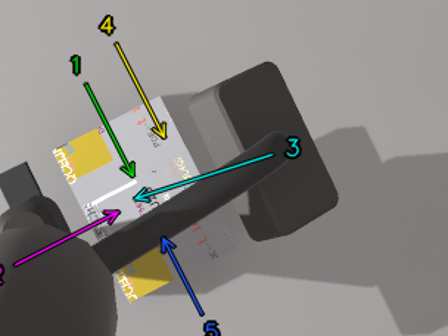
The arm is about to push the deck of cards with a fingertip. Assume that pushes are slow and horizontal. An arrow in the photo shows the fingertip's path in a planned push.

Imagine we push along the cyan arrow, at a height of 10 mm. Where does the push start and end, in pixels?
From [272, 154] to [135, 198]

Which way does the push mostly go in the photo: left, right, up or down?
left

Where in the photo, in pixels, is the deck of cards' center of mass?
[144, 197]

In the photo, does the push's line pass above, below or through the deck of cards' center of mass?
Through it

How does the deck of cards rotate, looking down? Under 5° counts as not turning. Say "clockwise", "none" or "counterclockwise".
none
